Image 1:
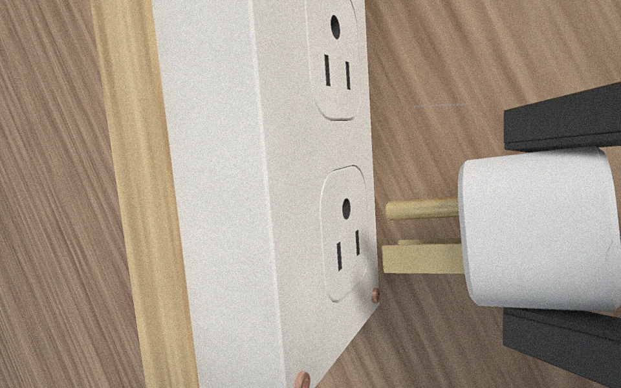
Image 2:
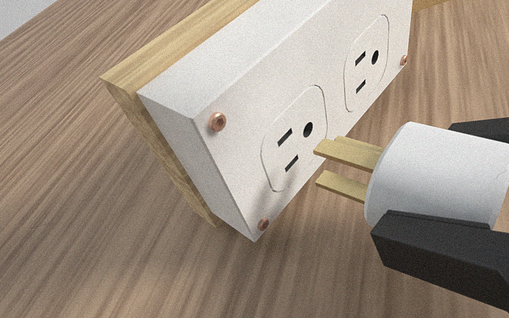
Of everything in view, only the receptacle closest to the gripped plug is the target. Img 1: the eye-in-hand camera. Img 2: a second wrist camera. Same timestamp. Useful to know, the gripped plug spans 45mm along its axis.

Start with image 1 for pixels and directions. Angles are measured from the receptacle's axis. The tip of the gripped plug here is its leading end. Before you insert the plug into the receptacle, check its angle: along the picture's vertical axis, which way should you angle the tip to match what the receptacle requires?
Up
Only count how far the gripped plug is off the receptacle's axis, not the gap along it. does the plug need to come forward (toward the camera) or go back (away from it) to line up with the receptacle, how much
back, 0.6 mm
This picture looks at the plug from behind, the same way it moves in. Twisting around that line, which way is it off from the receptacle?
Clockwise.
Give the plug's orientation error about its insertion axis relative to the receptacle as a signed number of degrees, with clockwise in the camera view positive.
9°
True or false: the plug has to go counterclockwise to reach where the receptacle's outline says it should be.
True.
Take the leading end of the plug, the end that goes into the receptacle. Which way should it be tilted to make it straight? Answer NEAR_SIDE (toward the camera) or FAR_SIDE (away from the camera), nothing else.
NEAR_SIDE
